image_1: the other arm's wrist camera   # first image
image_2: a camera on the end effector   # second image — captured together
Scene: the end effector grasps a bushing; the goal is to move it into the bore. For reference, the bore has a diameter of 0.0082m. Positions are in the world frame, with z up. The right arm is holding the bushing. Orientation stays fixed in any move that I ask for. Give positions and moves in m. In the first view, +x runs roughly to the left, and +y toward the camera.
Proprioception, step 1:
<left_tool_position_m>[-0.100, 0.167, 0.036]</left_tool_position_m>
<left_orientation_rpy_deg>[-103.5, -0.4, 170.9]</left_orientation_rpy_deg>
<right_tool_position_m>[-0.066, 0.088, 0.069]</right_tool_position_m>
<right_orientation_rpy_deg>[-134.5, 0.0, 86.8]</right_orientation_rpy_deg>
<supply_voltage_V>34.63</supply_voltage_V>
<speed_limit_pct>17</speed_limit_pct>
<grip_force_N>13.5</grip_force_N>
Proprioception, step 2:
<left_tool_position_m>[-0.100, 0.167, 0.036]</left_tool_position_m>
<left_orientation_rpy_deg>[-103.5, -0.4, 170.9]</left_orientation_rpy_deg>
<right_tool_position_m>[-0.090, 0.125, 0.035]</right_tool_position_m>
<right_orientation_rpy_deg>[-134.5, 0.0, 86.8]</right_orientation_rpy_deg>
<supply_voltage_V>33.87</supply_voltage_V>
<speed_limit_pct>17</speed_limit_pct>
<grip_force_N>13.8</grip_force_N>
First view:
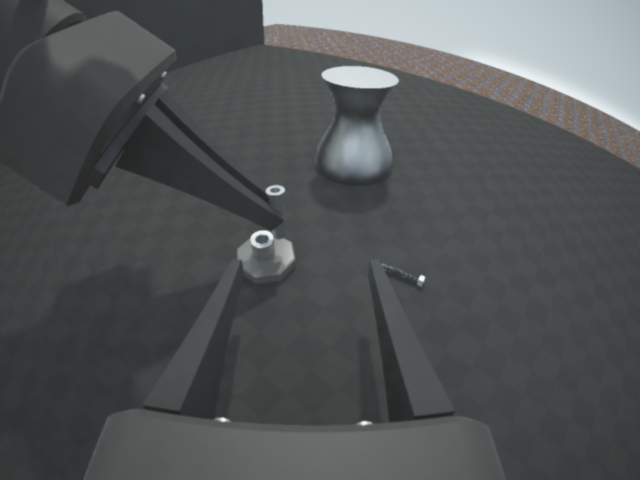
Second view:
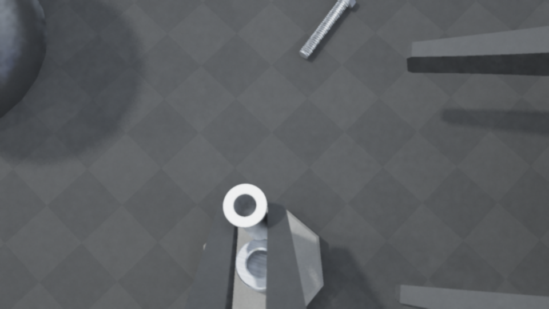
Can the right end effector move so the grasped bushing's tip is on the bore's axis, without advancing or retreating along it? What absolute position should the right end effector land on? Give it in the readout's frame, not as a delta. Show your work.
Now at [-0.090, 0.125, 0.035]
Move by [0.011, 0.000, 0.000]
x: -0.090 + 0.011 = -0.079
y: 0.125 + 0.000 = 0.125
z: 0.035 + 0.000 = 0.035
Answer: [-0.079, 0.125, 0.035]
